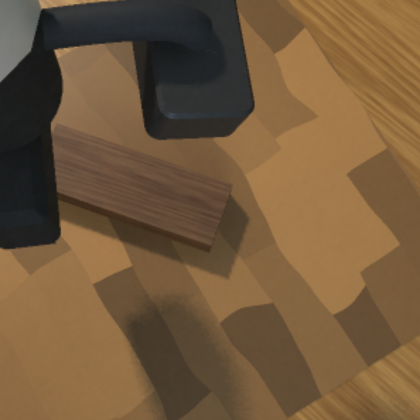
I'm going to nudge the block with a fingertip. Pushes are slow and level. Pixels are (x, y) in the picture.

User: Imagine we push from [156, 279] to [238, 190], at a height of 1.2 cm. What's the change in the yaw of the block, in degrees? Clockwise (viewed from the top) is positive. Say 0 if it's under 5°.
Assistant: -36
